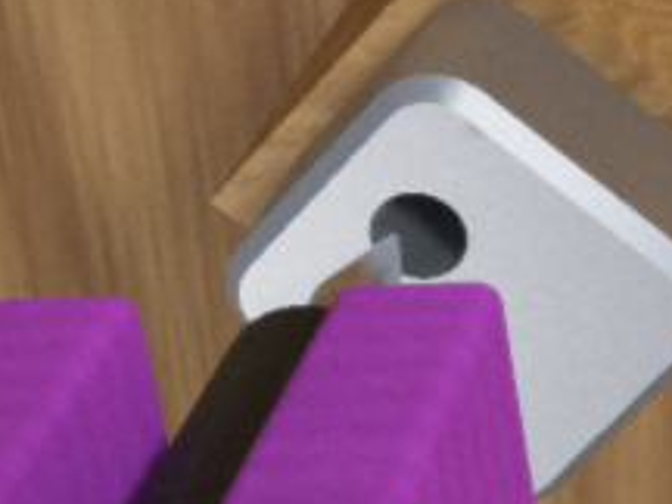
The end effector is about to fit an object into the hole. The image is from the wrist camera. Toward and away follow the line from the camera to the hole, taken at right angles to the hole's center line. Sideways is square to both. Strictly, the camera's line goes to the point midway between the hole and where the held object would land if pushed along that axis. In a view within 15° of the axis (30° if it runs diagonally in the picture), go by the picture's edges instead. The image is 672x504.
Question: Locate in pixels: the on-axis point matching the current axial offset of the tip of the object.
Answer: [393, 285]

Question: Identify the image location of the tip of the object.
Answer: [394, 239]

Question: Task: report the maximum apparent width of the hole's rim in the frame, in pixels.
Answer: 101 px

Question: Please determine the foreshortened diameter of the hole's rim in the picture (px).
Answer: 85 px

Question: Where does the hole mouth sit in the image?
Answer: [418, 236]

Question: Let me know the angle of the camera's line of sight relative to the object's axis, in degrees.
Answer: 35.7 degrees

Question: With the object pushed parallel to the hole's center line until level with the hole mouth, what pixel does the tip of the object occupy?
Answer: [420, 191]

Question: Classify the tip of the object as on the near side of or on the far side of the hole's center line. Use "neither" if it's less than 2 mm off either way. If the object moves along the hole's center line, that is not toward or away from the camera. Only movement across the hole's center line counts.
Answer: Near side

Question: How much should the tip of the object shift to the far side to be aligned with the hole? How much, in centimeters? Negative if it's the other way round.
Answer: 0.34

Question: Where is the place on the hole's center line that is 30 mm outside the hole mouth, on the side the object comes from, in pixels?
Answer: [282, 498]

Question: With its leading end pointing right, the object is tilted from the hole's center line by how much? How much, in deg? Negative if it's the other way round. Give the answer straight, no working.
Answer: 0.1
